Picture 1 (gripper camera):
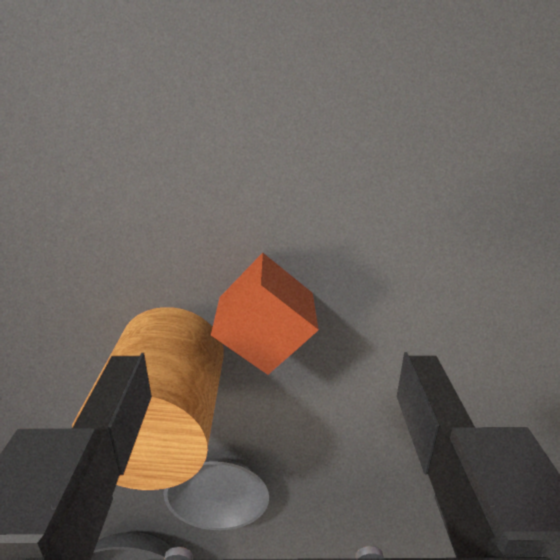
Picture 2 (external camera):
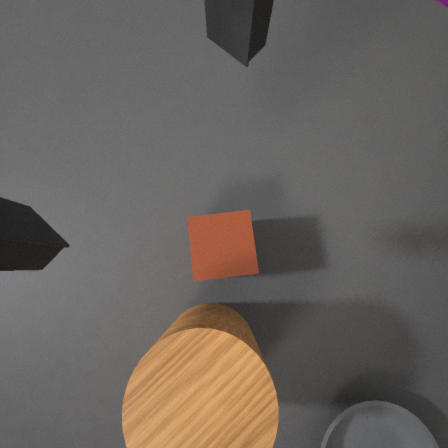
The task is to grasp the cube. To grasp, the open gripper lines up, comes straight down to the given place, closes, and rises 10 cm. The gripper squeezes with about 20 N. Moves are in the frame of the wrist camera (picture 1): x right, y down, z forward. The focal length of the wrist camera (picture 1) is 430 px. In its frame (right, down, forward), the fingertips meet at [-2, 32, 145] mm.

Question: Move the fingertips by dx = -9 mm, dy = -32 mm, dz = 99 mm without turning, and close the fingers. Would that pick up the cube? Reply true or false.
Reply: false

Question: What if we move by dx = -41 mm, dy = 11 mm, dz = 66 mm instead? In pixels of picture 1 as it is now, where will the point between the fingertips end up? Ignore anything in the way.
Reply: [192, 367]

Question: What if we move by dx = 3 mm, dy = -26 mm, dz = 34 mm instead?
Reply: [284, 293]

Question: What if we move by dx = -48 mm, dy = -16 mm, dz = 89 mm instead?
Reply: [188, 308]

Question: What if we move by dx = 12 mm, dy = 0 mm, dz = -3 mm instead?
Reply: [310, 377]

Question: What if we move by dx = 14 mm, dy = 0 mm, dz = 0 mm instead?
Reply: [316, 374]

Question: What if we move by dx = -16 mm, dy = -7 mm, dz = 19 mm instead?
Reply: [234, 344]

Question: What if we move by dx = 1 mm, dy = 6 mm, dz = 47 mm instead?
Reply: [277, 365]

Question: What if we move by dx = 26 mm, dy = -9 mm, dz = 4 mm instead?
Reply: [350, 348]
